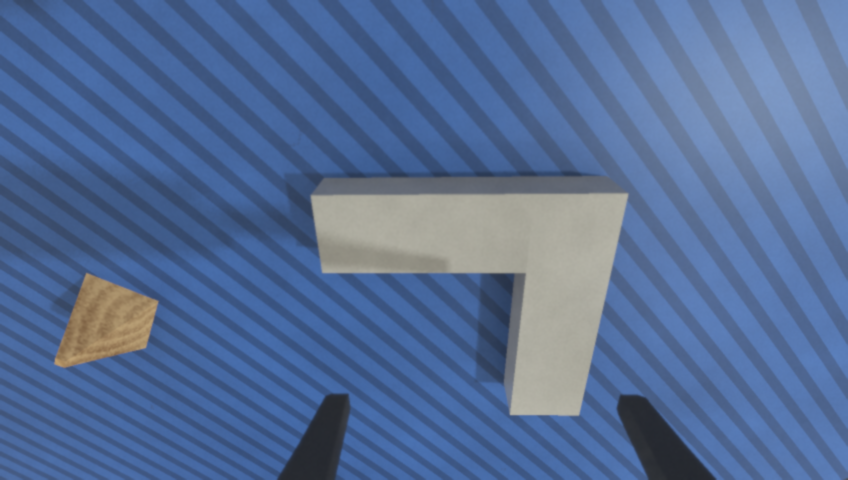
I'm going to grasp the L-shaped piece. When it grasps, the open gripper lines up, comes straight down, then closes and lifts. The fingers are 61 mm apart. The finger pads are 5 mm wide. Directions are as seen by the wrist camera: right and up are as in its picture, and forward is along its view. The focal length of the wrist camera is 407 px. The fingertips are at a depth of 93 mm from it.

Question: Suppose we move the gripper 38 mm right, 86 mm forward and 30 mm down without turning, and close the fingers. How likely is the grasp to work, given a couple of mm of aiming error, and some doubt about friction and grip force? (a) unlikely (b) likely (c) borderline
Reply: c

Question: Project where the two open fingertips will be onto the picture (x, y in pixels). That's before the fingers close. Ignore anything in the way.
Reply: (471, 391) and (611, 391)
